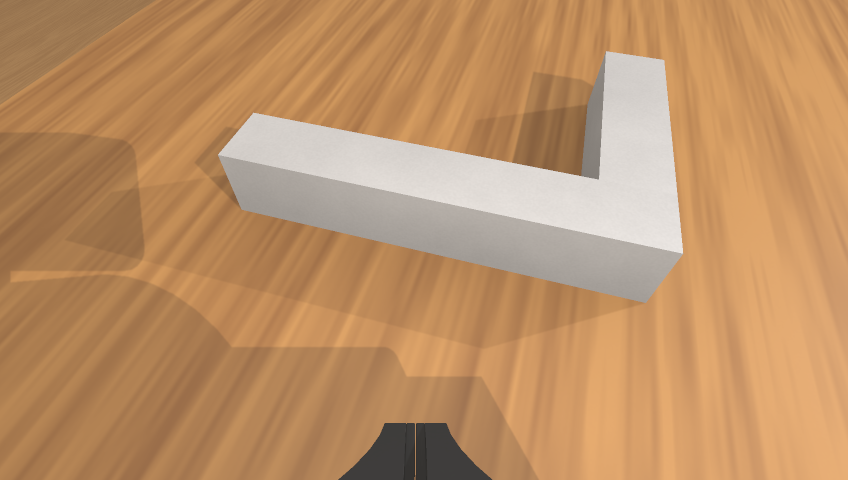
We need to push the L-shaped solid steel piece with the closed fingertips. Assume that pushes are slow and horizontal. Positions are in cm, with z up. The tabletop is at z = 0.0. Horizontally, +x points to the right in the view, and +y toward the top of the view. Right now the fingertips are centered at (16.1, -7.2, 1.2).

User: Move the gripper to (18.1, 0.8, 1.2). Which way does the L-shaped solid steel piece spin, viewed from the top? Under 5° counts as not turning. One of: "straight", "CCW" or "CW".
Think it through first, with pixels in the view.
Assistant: The push goes from (415, 440) to (478, 179).
In the view, it goes mostly up.
The center of mass is at (511, 178).
The push's line passes left of the center of mass.
Pushing up, left of the center of mass, turns it clockwise.
Answer: CW

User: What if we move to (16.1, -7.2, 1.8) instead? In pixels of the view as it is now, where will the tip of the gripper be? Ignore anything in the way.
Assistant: (415, 432)
